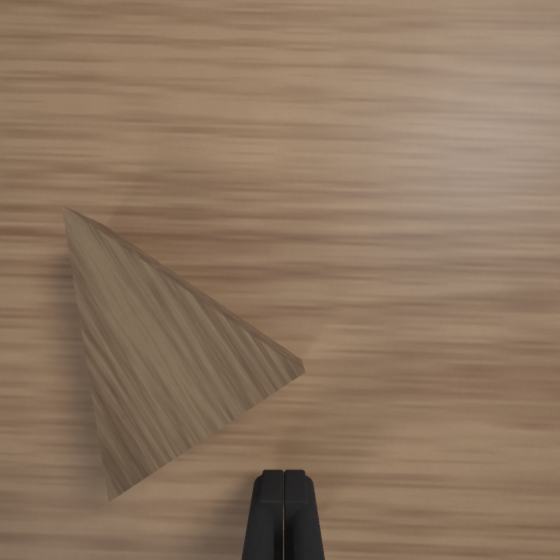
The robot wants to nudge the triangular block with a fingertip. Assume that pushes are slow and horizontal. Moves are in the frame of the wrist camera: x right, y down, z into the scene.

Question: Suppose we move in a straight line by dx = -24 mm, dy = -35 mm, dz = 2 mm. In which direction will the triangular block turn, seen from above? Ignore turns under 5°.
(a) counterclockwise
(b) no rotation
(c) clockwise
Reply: b

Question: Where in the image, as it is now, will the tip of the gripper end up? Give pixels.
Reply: (206, 393)

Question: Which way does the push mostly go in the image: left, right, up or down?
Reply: up

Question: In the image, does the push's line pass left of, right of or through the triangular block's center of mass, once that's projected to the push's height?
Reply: Through it

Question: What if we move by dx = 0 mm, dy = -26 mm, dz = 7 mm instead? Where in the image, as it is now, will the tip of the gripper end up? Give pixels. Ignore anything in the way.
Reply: (283, 420)
